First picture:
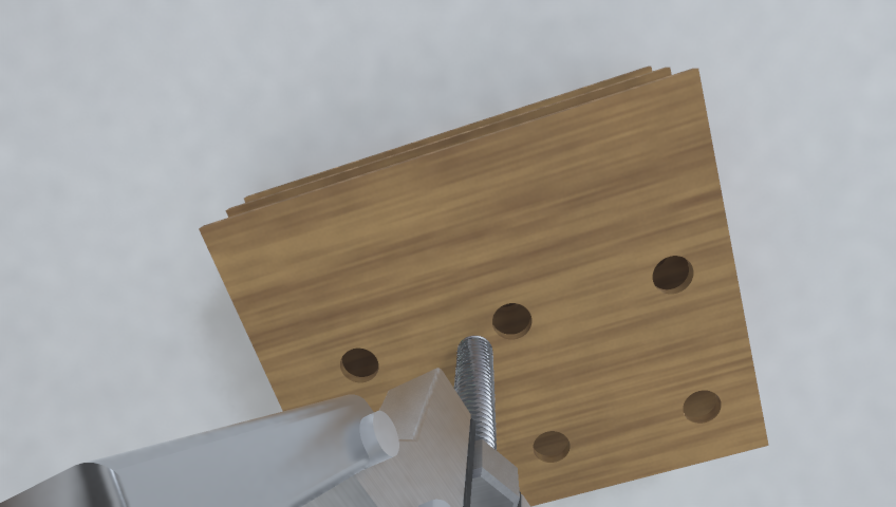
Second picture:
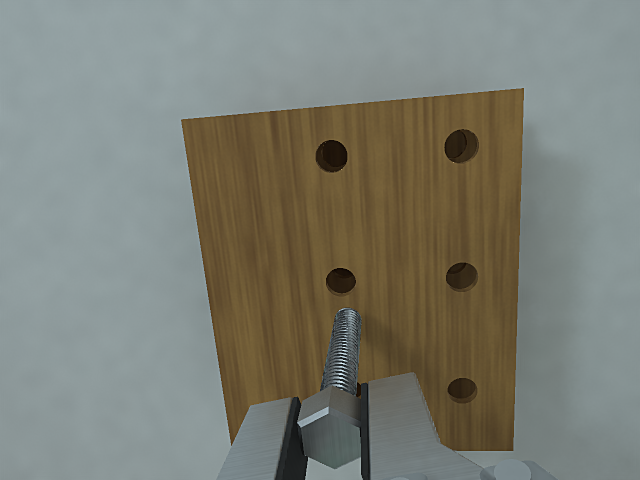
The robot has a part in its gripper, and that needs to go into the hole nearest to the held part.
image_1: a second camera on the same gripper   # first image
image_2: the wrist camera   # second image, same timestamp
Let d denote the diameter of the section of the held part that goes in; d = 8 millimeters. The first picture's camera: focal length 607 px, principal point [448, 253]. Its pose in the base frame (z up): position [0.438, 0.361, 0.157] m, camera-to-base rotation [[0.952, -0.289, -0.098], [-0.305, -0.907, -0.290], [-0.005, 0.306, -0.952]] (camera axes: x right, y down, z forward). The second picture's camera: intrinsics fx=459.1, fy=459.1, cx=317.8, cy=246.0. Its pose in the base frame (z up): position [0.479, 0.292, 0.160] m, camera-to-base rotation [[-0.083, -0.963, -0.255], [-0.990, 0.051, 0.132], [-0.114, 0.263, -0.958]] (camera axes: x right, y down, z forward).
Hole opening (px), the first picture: [512, 321]
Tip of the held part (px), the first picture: [475, 350]
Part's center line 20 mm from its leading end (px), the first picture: [473, 399]
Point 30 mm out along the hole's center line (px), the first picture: [528, 391]
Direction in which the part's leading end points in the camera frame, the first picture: [0.06, -0.31, 0.95]
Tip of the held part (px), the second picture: [348, 319]
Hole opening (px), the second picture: [340, 282]
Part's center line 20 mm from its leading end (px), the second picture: [343, 356]
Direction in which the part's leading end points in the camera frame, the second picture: [0.12, -0.31, 0.94]
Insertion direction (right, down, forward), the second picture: [0.11, -0.26, 0.96]
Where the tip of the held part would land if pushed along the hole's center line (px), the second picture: [349, 311]
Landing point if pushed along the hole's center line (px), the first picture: [474, 340]
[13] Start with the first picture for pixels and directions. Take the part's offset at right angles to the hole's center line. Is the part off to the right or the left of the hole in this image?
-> The left
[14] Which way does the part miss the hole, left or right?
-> left
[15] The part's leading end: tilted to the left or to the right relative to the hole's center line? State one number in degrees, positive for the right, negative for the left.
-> 3
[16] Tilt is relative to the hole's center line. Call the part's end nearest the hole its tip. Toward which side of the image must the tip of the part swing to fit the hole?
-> Left
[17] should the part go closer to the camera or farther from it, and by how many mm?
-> closer to the camera, 3 mm
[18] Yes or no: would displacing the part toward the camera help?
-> Yes
